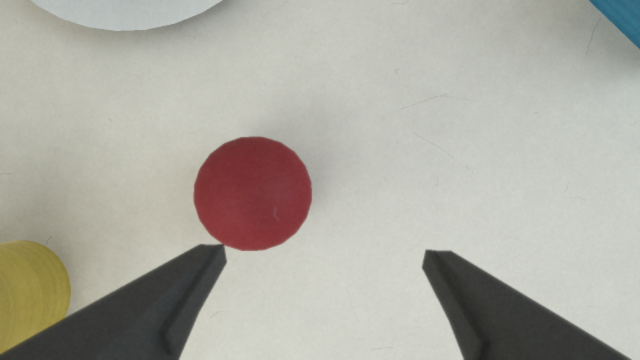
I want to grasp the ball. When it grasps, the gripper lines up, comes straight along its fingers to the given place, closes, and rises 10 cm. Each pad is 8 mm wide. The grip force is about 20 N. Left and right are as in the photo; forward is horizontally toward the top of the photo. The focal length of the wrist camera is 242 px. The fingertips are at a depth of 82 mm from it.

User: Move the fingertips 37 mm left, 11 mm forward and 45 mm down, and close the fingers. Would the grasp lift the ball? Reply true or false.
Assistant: true

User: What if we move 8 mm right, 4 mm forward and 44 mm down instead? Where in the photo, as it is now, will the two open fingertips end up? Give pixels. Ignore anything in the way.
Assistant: (275, 224) and (403, 227)

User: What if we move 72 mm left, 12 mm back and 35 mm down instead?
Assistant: (109, 259) and (245, 263)

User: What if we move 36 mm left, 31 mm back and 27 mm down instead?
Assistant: (170, 306) and (319, 311)

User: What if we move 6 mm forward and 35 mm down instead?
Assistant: (255, 222) and (393, 225)
